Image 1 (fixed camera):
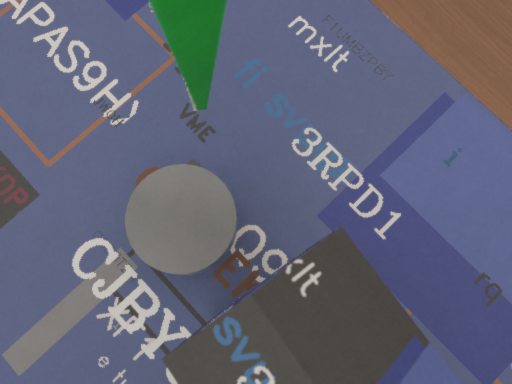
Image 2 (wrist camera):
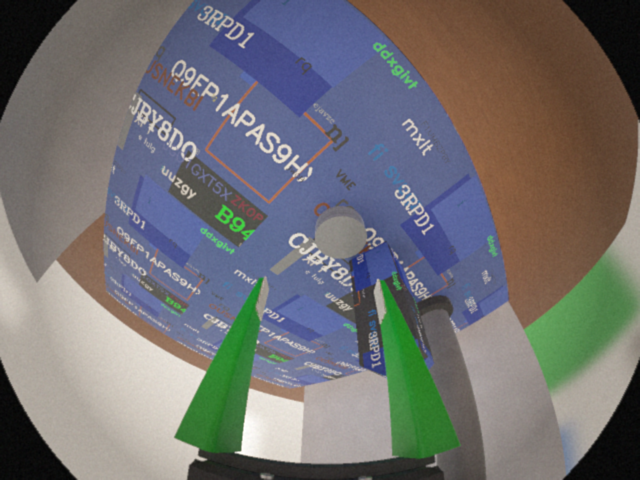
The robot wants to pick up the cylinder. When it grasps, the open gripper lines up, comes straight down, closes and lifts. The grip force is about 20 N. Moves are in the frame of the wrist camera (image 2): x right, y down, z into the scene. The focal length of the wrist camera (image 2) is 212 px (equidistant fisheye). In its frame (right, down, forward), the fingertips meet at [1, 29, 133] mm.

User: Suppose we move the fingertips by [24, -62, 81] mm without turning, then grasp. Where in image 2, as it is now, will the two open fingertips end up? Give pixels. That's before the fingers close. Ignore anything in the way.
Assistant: [310, 206] and [377, 208]

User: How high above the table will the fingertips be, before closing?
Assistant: 9 mm

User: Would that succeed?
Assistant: No.

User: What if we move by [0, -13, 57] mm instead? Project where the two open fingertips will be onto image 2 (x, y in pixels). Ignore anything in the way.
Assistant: [282, 256] and [359, 258]

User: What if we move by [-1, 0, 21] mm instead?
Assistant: [273, 277] and [366, 279]

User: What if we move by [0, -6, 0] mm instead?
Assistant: [267, 274] and [375, 276]

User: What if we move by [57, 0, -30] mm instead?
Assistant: [365, 295] and [474, 289]

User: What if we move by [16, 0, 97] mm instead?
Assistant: [303, 265] and [367, 266]

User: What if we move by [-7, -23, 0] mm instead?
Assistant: [257, 248] and [366, 250]

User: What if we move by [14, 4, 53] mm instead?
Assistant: [297, 276] and [375, 277]

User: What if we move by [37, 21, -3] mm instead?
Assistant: [324, 316] and [424, 312]
